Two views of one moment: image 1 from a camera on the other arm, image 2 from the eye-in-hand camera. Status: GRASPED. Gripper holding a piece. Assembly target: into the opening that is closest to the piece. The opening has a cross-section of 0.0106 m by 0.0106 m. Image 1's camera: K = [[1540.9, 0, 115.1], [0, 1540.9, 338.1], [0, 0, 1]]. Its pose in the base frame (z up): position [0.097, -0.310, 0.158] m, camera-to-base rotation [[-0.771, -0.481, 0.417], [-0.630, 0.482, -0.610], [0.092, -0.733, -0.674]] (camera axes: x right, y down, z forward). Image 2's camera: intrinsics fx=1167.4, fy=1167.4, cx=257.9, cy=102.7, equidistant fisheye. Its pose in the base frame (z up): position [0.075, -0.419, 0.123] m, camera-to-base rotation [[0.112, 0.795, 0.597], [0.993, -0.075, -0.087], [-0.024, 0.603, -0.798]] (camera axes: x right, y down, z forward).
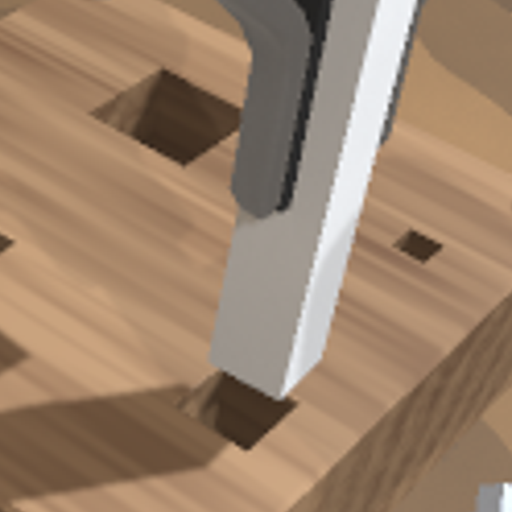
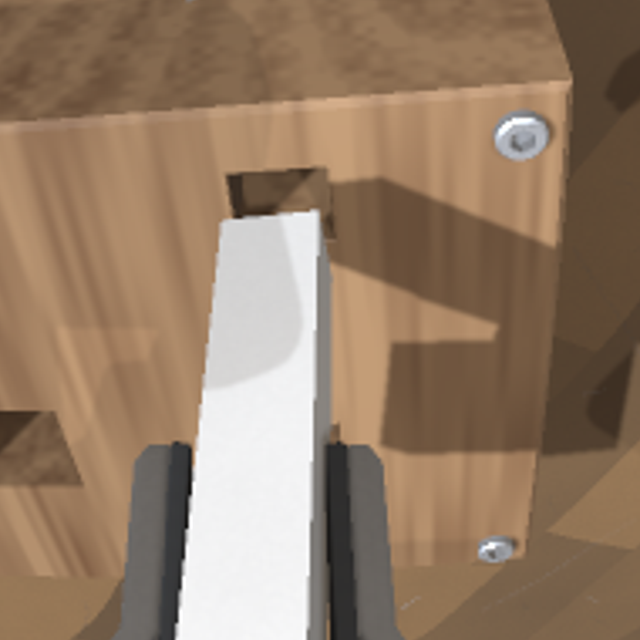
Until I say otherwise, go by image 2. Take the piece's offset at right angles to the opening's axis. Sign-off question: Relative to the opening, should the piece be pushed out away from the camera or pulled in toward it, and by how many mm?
Out away from the camera, 2 mm
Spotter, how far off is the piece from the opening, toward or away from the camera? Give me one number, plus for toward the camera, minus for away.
+2 mm
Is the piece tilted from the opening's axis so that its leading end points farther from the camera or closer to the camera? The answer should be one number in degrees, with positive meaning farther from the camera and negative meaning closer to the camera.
0
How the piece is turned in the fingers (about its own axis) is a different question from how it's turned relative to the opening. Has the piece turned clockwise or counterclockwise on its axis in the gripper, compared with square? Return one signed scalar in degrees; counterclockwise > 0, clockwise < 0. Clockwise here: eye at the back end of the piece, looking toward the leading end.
11
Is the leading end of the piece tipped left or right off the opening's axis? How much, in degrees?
right, 2°
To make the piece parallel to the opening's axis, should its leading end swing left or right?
left
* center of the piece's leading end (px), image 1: (264, 359)
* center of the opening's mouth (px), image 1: (236, 404)
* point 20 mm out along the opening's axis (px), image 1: (262, 277)
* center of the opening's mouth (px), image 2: (282, 208)
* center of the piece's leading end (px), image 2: (278, 250)
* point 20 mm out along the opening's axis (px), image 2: (280, 348)
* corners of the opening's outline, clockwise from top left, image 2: (227, 175), (327, 168), (334, 240), (239, 247)
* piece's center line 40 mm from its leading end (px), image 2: (257, 602)
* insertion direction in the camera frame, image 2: [0.02, -0.60, 0.80]
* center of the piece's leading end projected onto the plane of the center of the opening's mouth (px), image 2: (279, 192)
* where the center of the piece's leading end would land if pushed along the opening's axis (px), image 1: (253, 413)
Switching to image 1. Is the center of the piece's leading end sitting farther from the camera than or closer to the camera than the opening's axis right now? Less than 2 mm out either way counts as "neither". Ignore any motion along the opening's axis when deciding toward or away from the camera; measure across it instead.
neither
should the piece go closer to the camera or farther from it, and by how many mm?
farther from the camera, 1 mm
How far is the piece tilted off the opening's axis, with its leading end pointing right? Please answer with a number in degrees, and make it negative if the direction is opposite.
-1
